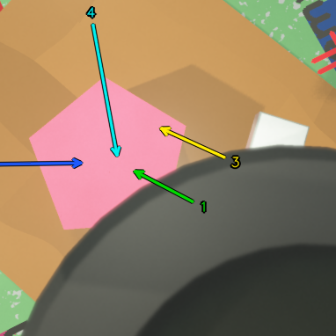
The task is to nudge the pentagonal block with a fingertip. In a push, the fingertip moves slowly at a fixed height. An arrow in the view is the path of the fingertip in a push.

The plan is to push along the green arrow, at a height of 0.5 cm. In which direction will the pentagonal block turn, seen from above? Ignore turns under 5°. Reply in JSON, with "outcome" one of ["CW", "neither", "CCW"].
{"outcome": "neither"}
